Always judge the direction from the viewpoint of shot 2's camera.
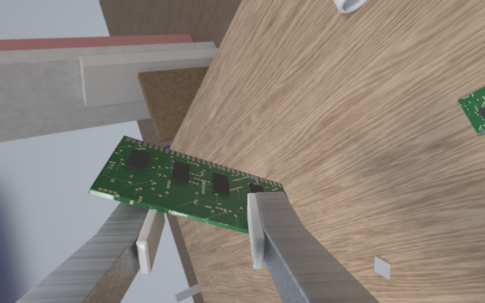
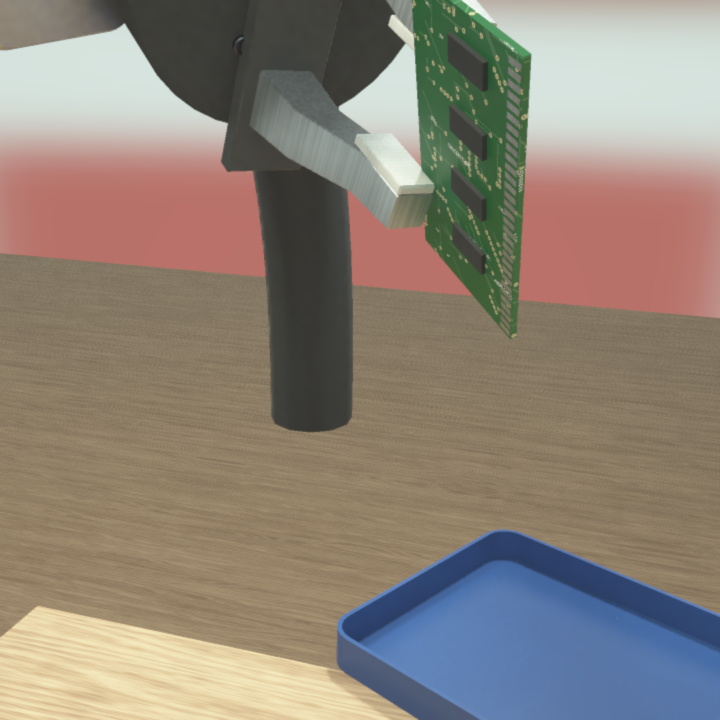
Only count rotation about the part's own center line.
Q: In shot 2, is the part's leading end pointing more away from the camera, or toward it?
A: Toward
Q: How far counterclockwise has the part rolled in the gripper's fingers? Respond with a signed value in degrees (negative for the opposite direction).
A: 22
